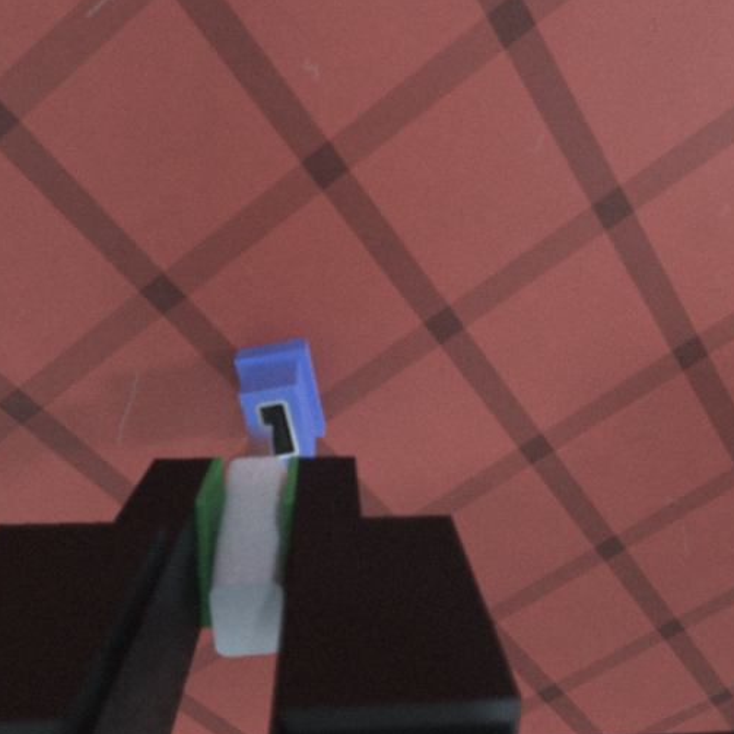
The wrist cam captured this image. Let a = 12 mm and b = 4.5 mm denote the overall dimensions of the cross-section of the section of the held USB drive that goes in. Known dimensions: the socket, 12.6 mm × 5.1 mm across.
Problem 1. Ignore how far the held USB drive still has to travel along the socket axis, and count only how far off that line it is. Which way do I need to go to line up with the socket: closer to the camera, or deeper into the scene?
Closer to the camera.
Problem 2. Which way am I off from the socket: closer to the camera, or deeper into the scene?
Deeper into the scene.
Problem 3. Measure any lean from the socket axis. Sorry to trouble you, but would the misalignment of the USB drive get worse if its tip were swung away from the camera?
No
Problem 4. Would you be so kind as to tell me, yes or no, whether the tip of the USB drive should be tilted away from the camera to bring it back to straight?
Yes
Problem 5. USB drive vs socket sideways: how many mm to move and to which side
2.7 mm, right
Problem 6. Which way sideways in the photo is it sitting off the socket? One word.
left
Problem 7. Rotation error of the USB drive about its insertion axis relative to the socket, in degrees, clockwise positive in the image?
+10.9
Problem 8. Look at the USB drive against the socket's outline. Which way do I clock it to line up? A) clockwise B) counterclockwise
B
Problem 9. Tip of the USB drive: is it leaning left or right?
Left.
